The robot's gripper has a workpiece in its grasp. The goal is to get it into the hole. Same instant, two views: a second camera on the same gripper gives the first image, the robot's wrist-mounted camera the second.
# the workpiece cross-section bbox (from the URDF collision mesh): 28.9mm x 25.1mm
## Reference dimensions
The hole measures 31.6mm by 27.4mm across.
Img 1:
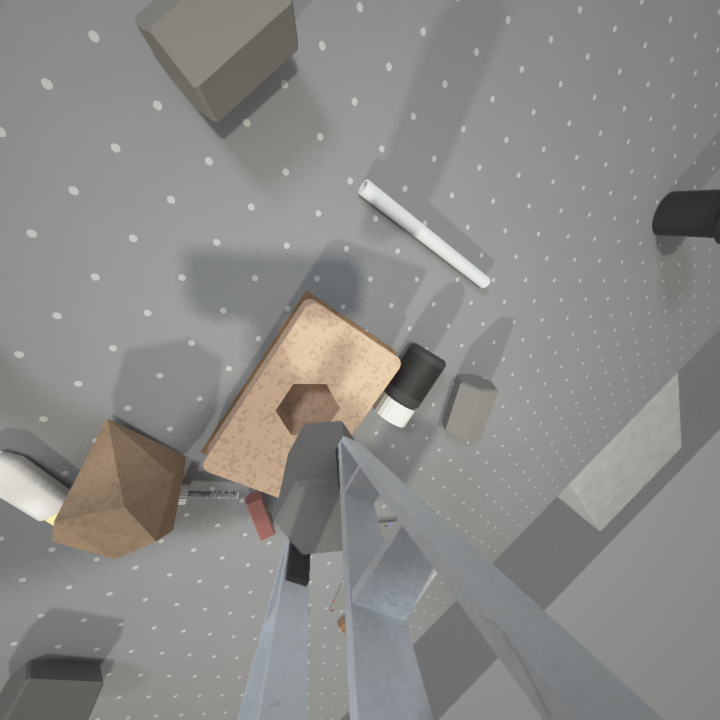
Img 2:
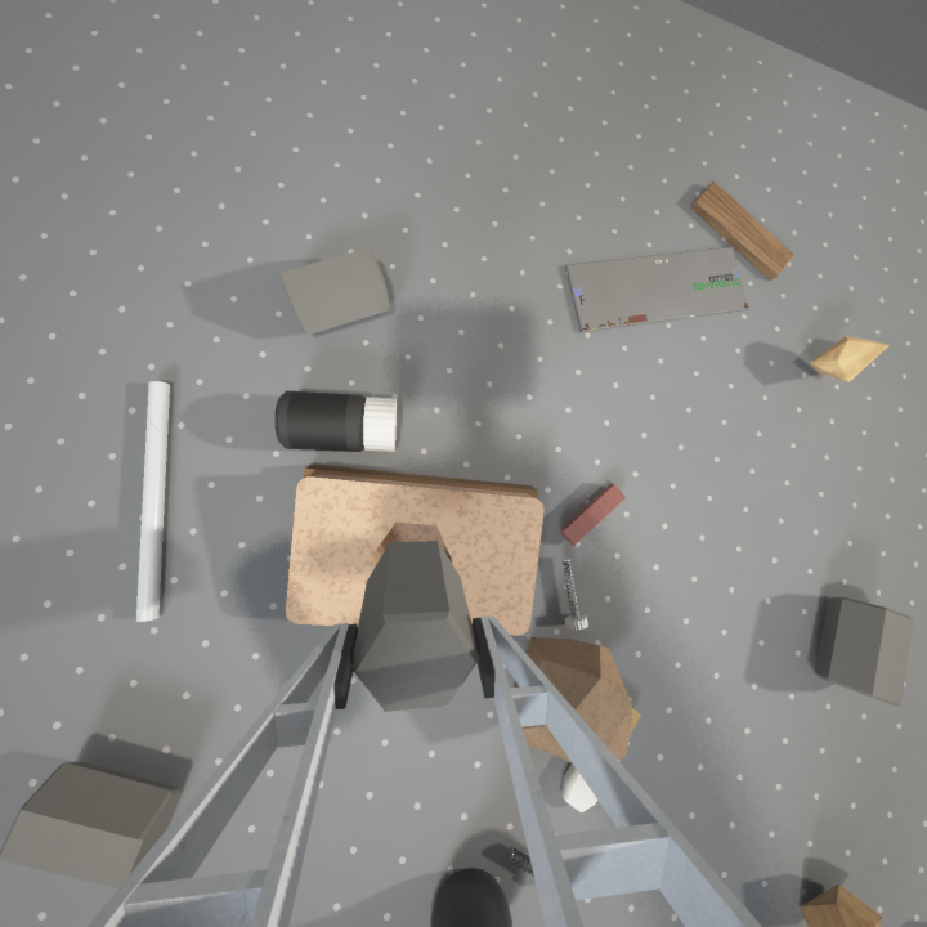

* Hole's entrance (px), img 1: (308,409)
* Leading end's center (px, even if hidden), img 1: (324,449)
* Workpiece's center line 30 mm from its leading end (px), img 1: (324,498)
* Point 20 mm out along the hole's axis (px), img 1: (314,430)
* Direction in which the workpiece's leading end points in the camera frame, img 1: [-0.11, -0.24, 0.96]
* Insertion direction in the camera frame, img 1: [-0.27, -0.31, 0.91]
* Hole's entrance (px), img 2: (412,558)
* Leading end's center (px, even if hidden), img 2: (414,576)
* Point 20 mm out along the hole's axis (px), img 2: (412,575)
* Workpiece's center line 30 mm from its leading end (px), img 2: (415,639)
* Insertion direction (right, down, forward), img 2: [-0.12, -0.06, 0.99]
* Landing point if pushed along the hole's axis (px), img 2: (414,549)
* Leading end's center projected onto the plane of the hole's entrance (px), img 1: (314,413)
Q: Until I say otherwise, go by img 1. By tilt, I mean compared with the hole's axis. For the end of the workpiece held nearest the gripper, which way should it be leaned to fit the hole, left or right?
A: right
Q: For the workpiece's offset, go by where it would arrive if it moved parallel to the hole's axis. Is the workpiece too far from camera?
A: Yes
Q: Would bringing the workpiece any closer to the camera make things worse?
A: No
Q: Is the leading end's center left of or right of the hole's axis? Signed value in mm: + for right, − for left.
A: 2.2
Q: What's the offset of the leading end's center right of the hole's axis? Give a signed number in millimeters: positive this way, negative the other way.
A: 2.2
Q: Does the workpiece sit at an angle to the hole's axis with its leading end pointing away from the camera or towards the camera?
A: Away
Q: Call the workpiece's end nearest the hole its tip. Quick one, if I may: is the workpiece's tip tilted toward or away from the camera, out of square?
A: Away
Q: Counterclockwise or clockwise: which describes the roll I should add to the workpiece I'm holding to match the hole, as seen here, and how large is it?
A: Clockwise, 6°.
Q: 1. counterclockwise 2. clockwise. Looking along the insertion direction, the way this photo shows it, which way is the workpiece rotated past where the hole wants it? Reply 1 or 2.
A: 1
